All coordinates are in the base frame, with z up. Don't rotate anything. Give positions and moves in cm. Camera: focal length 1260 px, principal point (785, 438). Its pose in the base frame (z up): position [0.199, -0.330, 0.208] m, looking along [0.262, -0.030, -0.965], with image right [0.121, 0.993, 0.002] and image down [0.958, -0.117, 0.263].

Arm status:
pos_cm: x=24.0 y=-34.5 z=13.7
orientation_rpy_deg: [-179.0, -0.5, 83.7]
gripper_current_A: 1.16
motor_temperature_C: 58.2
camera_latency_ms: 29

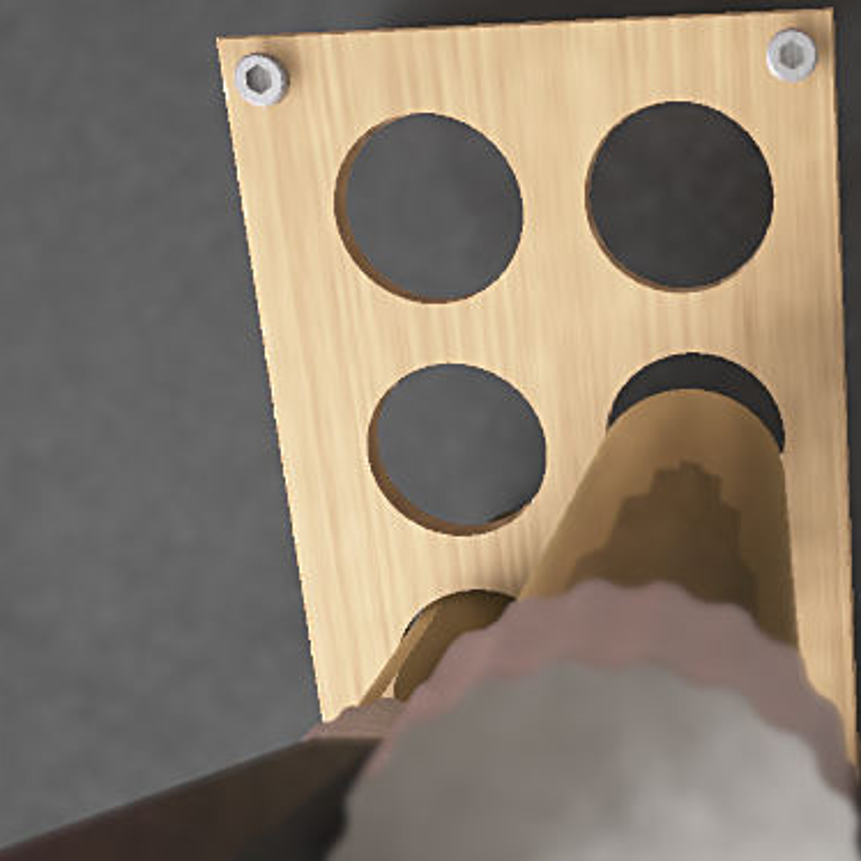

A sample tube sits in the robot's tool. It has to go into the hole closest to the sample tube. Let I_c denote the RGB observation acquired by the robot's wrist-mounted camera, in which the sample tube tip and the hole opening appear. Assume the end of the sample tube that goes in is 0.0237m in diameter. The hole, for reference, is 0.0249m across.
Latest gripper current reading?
1.16 A
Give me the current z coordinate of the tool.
13.7 cm
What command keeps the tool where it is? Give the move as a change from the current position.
x=0.0 y=0.0 z=0.0
